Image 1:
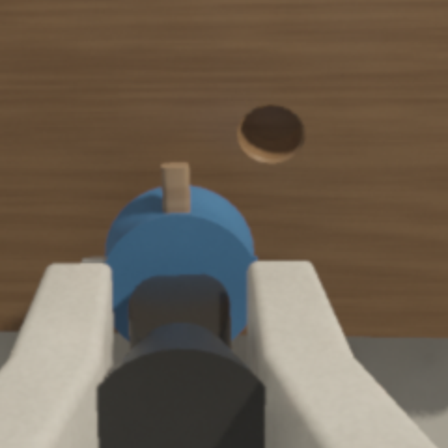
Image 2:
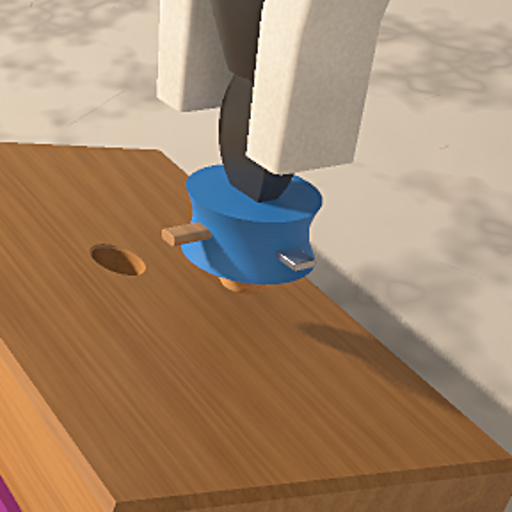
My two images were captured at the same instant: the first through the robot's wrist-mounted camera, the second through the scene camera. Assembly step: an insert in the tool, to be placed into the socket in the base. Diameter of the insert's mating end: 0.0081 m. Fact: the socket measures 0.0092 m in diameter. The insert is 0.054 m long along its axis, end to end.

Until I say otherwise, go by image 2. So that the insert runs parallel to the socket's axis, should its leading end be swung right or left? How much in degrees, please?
Left, 12.3 degrees
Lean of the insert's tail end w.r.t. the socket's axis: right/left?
Left
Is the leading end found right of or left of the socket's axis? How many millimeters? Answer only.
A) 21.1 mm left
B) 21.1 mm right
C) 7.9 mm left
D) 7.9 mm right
B
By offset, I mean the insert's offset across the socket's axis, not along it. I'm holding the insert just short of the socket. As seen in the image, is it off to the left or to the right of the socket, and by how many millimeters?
To the right, 21.1 mm
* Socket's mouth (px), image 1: (271, 134)
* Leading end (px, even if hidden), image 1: (179, 237)
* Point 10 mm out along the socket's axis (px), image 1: (270, 171)
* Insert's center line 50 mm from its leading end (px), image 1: (181, 421)
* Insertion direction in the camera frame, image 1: [0.08, -0.49, 0.87]
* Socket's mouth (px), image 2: (117, 259)
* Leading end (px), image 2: (243, 282)
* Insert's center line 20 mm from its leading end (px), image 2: (255, 174)
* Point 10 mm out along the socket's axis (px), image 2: (134, 209)
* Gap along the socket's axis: 4.4 mm
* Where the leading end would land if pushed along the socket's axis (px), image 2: (235, 304)
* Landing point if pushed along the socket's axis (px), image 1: (181, 220)
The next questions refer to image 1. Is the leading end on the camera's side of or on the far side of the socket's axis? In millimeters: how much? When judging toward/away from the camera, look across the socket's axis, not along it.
Far side, 17.1 mm
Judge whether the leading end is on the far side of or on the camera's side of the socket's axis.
Far side
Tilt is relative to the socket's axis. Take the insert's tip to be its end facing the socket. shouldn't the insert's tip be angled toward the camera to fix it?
yes
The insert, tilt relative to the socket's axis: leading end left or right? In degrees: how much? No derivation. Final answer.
Left, 4.2 degrees
